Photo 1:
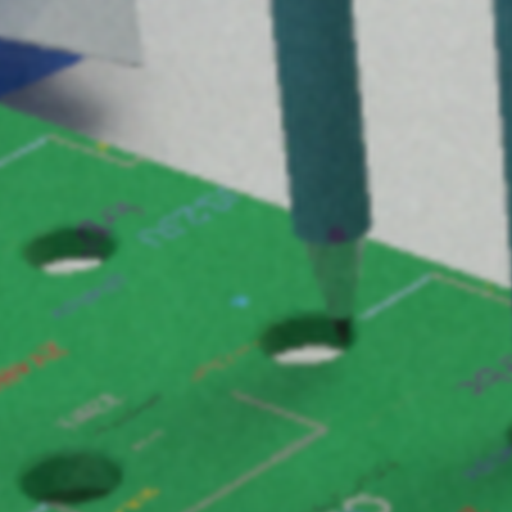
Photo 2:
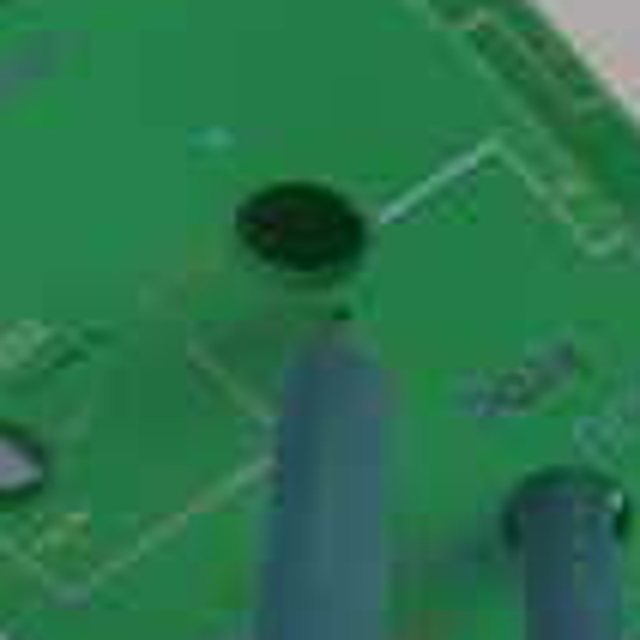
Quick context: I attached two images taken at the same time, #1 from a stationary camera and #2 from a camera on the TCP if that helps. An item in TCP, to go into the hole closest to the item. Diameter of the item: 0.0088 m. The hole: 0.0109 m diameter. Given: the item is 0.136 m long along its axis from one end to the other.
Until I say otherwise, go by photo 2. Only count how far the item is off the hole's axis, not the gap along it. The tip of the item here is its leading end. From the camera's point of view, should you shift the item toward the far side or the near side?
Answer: The near side

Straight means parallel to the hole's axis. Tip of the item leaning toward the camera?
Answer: No

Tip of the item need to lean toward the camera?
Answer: Yes

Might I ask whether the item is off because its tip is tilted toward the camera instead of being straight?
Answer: No

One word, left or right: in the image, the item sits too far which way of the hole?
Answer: right

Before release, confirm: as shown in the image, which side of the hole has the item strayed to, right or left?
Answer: Right
